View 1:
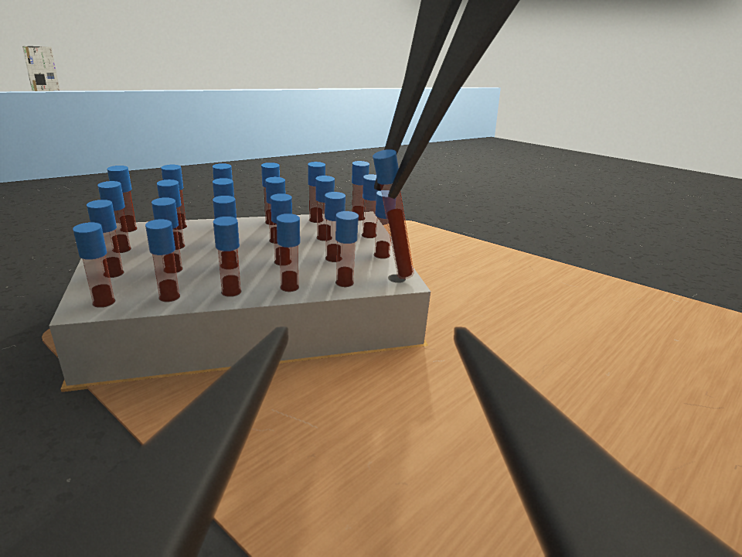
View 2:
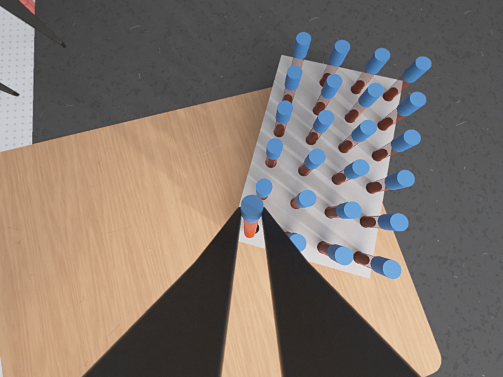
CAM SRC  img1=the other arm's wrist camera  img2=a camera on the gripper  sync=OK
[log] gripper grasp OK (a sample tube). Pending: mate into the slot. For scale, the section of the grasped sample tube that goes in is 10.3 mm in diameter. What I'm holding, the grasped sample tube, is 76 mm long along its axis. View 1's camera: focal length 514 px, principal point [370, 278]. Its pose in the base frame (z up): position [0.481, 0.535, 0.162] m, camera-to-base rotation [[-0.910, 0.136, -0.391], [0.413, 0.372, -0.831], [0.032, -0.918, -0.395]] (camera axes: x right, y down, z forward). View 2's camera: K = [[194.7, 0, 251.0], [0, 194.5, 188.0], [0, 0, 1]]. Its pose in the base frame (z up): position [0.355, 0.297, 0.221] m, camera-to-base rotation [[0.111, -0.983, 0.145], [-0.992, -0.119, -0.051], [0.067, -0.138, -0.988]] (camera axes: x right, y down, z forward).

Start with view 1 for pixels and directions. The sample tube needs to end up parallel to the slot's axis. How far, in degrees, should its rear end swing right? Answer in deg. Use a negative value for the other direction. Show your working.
Tip at [405, 274]
50 mm back along its center line: [392, 199]
If it were straight, that would be at [413, 195]
The difference has a component of 20.9 px left
At about 1.81 px/mm, that's 20.9 / 1.81 = 11.5 mm
Its rear end leans asin(11.5 / 50) = 13° that way, so its tip points right
So: +13

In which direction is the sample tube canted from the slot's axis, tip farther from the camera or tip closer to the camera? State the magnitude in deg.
farther, 6°
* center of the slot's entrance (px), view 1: [396, 278]
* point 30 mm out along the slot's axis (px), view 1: [401, 232]
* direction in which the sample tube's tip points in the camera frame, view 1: [0.18, 0.82, 0.54]
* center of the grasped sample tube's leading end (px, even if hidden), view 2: [249, 232]
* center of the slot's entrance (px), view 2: [253, 228]
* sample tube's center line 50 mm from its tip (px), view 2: [250, 217]
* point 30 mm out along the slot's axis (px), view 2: [252, 229]
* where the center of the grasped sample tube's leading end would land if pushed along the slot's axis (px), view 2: [249, 232]
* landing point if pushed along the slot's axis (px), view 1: [405, 279]
